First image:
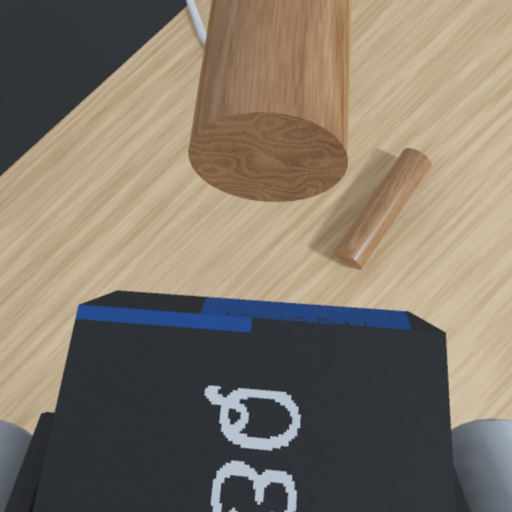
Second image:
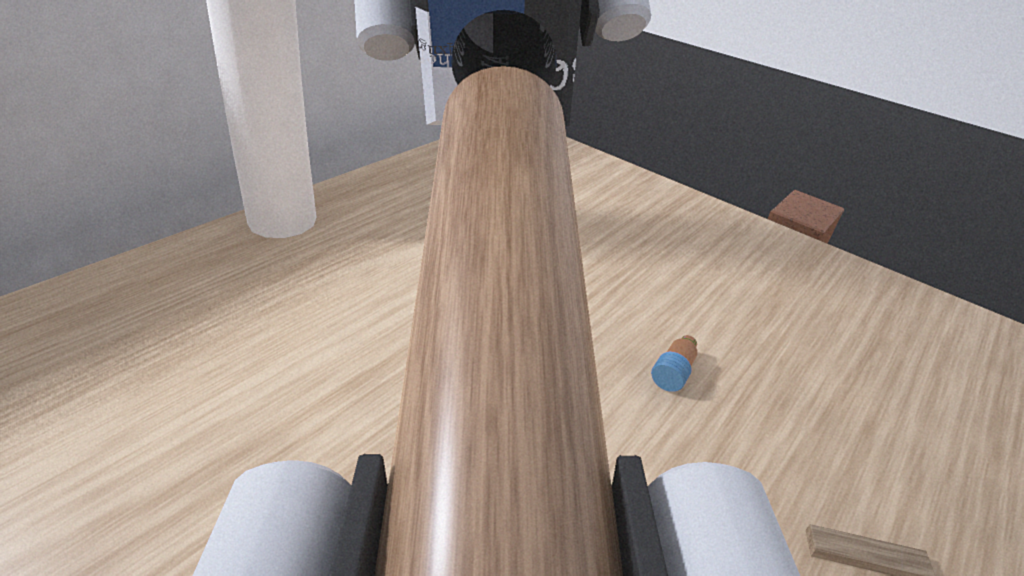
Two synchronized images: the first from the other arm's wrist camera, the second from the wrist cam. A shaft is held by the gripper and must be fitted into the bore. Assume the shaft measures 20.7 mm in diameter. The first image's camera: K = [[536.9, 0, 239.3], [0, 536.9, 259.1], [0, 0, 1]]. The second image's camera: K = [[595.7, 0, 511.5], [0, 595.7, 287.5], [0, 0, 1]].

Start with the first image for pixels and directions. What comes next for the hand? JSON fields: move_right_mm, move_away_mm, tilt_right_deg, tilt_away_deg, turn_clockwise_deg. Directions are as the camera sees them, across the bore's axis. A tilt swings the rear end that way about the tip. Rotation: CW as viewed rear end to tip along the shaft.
{"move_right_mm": 0.0, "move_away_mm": 0.0, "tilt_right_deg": 0, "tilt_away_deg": 0, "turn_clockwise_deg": 0}
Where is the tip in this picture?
(267, 163)
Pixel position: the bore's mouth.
(251, 336)
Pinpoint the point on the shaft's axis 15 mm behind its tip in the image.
(275, 72)
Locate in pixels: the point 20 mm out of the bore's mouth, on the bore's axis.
(265, 184)
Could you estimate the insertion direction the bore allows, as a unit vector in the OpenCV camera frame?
[-0.09, 0.92, -0.38]
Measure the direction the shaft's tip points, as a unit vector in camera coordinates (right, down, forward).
[-0.09, 0.92, -0.38]
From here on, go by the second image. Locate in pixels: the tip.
(503, 124)
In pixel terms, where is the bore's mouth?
(504, 64)
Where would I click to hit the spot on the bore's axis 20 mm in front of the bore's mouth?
(503, 115)
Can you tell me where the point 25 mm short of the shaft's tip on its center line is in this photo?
(502, 216)
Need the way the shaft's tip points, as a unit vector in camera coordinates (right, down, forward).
[-0.01, -0.71, 0.70]
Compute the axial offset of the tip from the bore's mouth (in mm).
23.2
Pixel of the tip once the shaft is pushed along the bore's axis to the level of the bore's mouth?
(504, 64)
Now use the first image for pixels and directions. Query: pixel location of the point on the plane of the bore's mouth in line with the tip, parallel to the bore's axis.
(251, 336)
